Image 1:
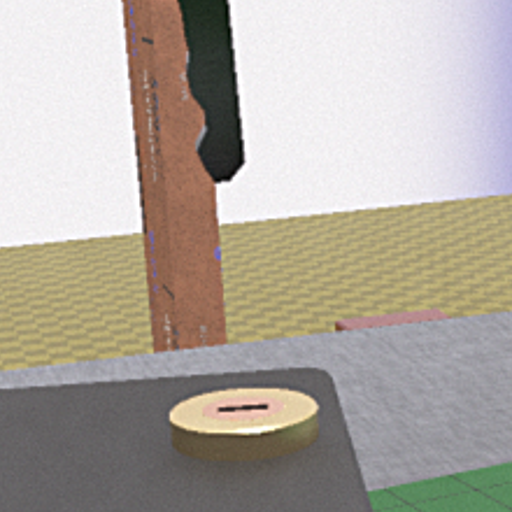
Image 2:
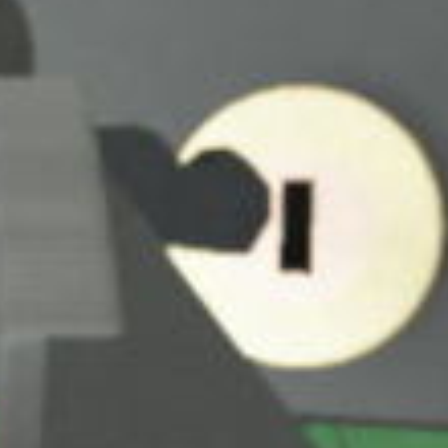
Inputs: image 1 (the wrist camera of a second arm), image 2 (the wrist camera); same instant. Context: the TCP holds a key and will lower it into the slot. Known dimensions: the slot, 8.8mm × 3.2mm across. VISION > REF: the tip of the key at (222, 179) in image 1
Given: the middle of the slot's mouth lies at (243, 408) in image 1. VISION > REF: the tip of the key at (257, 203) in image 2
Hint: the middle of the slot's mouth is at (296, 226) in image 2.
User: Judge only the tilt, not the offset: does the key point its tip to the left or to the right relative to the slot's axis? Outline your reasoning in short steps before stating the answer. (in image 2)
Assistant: Tip at (257, 203)
10 mm back along its center line: (186, 191)
If it were straight, that would be at (233, 199)
The difference has a component of 49.1 px to the left
At about 14.33 px/mm, that's 49.1 / 14.33 = 3.4 mm
Its tail end leans asin(3.4 / 10) = 20° that way, so its tip points to the right
Answer: Right
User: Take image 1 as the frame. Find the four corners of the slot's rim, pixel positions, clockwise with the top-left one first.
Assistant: (217, 407), (268, 403), (269, 409), (217, 412)
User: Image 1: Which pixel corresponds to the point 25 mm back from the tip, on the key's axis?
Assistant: (204, 28)
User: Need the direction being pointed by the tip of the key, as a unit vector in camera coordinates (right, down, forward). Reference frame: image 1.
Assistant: [0.10, 0.71, 0.70]
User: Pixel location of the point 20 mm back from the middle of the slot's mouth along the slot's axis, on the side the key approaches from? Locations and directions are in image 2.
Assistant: (260, 220)
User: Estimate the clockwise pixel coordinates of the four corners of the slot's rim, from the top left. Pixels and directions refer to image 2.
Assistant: (280, 176), (316, 177), (312, 276), (276, 274)
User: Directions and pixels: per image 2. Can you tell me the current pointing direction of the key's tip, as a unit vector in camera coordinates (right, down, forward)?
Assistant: [0.63, 0.09, 0.77]
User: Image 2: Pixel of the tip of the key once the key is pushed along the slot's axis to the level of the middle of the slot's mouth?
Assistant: (326, 217)
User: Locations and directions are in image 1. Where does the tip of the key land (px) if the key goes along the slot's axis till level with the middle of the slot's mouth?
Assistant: (237, 404)
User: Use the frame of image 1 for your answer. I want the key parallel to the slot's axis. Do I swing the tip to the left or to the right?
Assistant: Left
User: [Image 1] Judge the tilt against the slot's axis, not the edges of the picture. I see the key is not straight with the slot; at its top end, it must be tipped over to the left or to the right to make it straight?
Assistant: It must be tipped to the right.
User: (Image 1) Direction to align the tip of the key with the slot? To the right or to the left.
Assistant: Right
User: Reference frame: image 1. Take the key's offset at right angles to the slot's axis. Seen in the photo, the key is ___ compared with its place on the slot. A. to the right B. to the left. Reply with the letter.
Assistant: B
